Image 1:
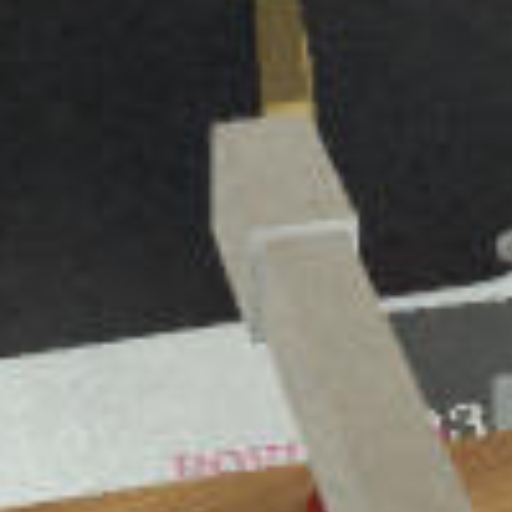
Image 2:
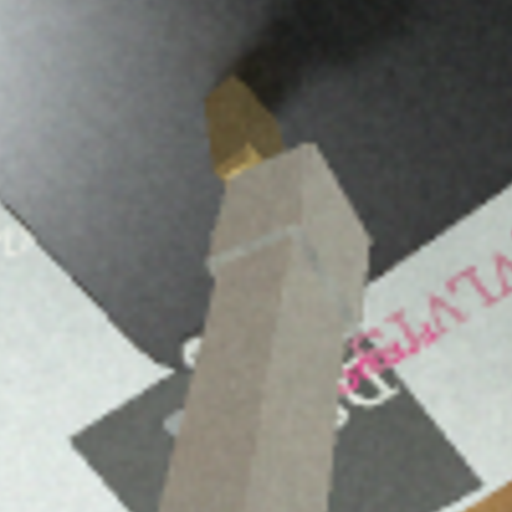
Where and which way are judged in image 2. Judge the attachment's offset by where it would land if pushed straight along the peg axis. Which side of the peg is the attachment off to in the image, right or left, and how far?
Right, 3.2 mm

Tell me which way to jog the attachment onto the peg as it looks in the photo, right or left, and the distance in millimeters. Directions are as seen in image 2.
Left, 3.2 millimeters

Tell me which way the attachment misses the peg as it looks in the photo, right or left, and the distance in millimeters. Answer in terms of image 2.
Right, 3.2 millimeters

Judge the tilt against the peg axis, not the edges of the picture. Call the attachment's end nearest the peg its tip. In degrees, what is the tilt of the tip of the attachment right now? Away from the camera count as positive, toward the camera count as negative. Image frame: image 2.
-2.6°

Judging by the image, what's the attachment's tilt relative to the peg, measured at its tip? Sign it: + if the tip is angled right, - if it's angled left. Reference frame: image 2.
10.4°

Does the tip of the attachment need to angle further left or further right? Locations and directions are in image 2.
Further left

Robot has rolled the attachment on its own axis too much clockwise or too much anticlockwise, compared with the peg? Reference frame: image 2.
clockwise

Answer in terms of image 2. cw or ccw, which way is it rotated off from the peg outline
cw

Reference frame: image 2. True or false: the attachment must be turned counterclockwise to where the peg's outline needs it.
True
